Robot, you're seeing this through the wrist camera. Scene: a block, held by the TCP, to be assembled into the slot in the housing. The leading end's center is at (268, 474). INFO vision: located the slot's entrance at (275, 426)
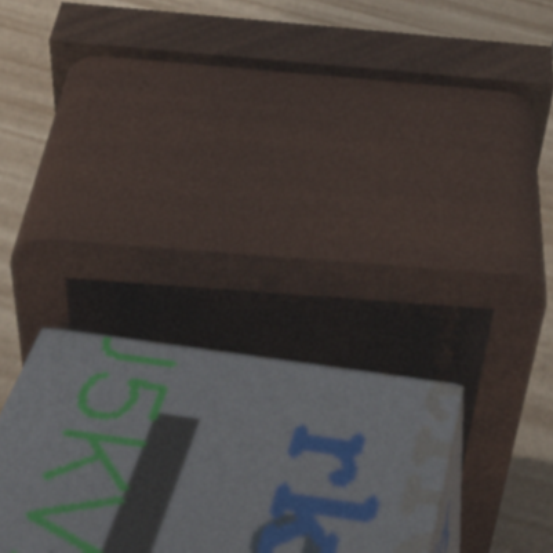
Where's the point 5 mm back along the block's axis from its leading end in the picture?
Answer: (252, 526)
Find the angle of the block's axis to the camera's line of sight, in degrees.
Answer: 57
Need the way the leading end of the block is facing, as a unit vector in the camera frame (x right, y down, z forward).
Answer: [0.15, -0.67, 0.73]
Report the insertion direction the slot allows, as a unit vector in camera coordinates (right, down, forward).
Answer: [-0.02, -0.66, 0.75]
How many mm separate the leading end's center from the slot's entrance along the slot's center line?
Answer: 4.8 mm
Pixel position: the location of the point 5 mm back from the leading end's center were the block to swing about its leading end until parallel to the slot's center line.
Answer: (263, 526)
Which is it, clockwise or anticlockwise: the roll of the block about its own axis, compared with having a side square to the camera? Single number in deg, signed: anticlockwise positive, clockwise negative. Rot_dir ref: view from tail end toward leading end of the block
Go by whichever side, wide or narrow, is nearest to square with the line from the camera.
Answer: 14
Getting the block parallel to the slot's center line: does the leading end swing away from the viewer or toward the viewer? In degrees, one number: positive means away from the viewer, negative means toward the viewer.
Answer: 3
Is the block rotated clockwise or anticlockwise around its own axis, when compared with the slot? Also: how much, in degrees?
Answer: 6° anticlockwise
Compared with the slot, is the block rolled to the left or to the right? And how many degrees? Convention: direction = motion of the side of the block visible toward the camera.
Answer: 6° left
